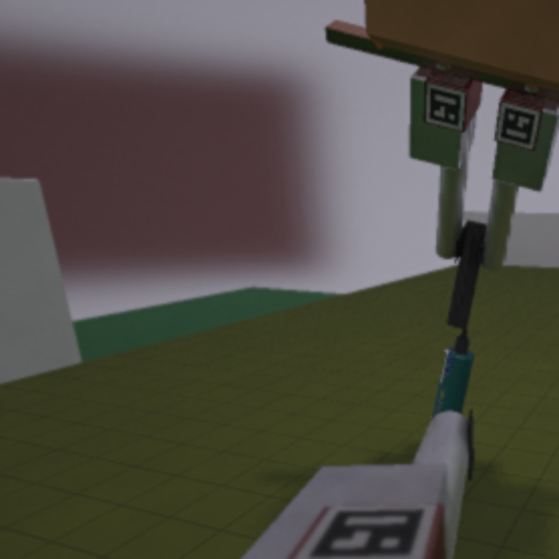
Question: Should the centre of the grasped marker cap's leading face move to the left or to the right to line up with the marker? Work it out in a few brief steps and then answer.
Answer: Leading end at [456, 325], marker at [465, 329]
Gap along the axis ≈ 1.5 mm
Pushed straight on, it lands at [456, 328]
Its miss has a component of 8.8 px to the left
Scale that way ≈ 1.87 px/mm
Offset = 8.8 / 1.87 = 4.7 mm
Answer: right

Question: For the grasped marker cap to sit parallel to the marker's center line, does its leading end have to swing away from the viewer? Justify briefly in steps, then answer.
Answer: If it were straight, the grasped marker cap would be seen about 73° from end-on
It's seen about 80° from end-on
Its rear end leans 80 - 73 = 7° away from the viewer, so its leading end points toward the viewer
Answer: yes

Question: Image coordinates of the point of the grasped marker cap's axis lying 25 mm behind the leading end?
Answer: [466, 279]

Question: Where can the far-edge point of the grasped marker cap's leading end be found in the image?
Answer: [457, 324]
